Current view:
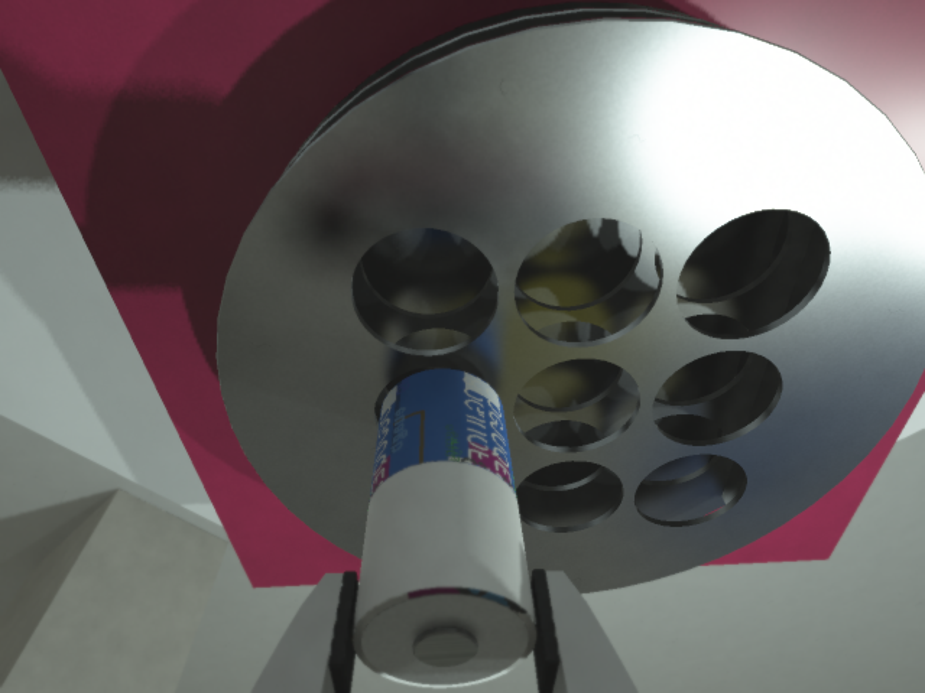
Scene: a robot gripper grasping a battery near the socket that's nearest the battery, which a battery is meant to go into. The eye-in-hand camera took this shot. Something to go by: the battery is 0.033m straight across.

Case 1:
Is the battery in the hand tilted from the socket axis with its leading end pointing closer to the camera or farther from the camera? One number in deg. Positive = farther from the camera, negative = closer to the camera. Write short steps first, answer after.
If it were straight, the battery would be seen about 43° from end-on
It's seen about 41° from end-on
Its tail end leans 43 - 41 = 2° closer to the camera, so its leading end points farther from the camera
Final answer: 2
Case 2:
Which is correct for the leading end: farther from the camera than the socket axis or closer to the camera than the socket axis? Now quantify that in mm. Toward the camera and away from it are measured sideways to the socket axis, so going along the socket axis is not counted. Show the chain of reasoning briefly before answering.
Leading end at (442, 417), socket at (437, 416)
Gap along the axis ≈ 6.9 mm
Pushed straight in, it lands at (442, 400)
Its miss has a component of 15.6 px closer to the camera
Scale that way ≈ 2.64 px/mm
Offset = 15.6 / 2.64 = 5.9 mm
Final answer: closer, 5.9 mm
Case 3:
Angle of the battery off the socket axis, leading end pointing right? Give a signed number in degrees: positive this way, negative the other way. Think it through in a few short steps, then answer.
Leading end at (442, 417)
50 mm back along its center line: (444, 587)
If it were straight, that would be at (440, 593)
The difference has a component of 3.7 px right
At about 5.13 px/mm, that's 3.7 / 5.13 = 0.7 mm
Its tail end leans asin(0.7 / 50) = 1° that way, so its leading end points left
Final answer: -1
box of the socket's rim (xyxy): [374, 366, 500, 459]
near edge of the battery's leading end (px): (443, 367)
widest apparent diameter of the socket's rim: 126 px
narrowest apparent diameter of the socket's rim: 92 px
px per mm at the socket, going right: 3.5
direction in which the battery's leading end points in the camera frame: [-0.04, -0.56, 0.83]
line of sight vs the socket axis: 43 deg
